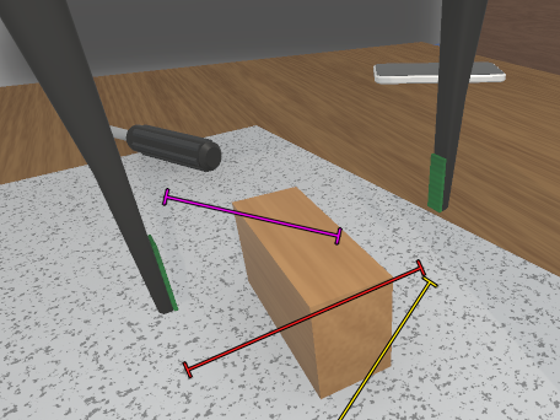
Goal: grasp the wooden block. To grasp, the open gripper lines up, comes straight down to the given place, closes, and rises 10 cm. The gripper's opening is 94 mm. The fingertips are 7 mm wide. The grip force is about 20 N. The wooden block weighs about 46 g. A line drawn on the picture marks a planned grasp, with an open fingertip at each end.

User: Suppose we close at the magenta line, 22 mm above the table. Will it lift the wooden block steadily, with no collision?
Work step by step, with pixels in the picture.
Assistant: Open fingertips: (165, 196) and (338, 236)
Way in: clear.
The fingers overlap it by 17 mm from their tips.
They only catch its edge, so the first finger pushes it aside.
Answer: No
